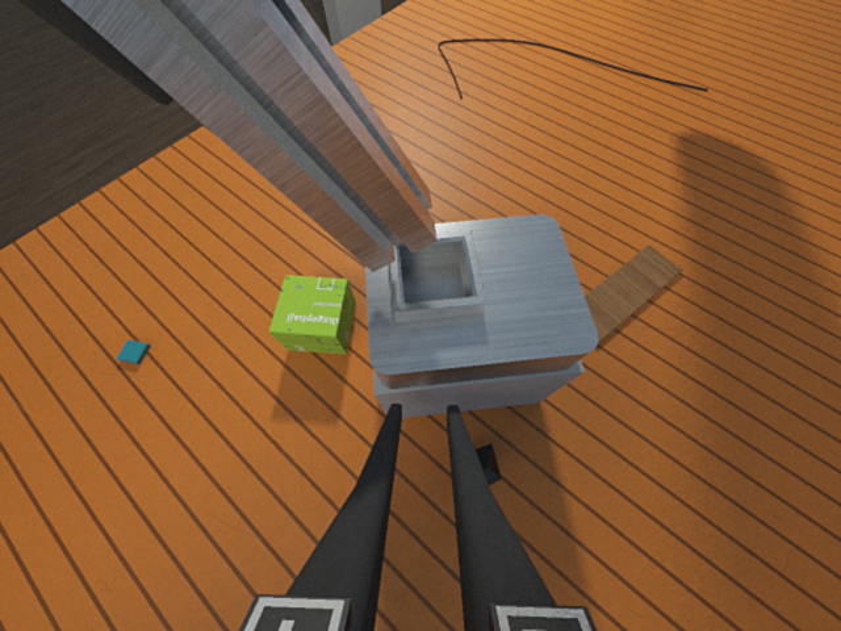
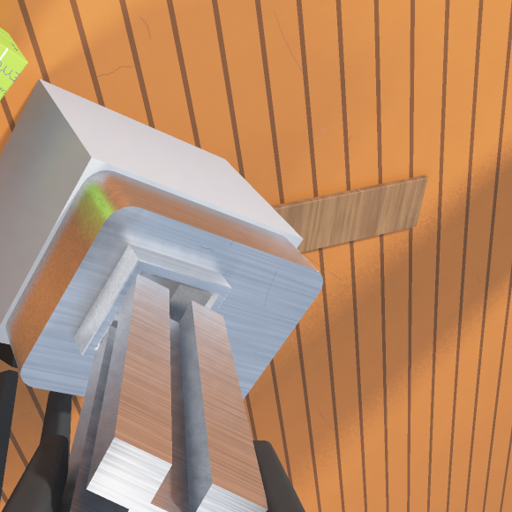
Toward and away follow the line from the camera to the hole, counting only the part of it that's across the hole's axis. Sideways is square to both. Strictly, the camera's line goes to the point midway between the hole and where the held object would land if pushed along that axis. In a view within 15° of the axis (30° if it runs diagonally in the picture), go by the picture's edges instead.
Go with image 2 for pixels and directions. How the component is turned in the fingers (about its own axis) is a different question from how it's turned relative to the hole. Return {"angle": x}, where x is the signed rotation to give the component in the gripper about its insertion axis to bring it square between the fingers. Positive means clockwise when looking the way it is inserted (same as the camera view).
{"angle": -26}

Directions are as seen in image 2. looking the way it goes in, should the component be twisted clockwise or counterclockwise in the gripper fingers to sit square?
counterclockwise

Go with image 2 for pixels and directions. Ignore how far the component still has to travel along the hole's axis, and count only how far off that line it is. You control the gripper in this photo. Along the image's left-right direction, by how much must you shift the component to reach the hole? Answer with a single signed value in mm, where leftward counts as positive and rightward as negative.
-2 mm

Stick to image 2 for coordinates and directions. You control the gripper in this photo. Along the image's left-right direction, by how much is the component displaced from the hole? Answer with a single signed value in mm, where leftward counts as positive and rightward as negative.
+2 mm

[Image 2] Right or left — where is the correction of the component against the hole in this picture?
Right

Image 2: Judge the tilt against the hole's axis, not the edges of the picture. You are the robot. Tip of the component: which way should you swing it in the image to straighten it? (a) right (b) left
b

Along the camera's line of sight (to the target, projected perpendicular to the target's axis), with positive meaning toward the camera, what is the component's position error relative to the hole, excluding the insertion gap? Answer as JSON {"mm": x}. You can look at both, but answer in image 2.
{"mm": 15}

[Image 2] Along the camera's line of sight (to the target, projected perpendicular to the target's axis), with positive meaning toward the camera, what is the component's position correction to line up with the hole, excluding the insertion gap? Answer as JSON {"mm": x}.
{"mm": -15}

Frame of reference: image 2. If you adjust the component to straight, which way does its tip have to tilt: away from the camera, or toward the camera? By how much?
Toward the camera, 28 degrees
